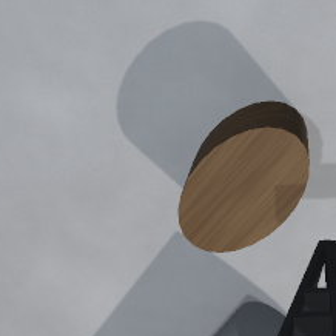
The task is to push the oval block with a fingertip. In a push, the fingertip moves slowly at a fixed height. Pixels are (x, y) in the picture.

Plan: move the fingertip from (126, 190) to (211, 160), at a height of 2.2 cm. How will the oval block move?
It slides, and turns clockwise by about 15° (seen from above).
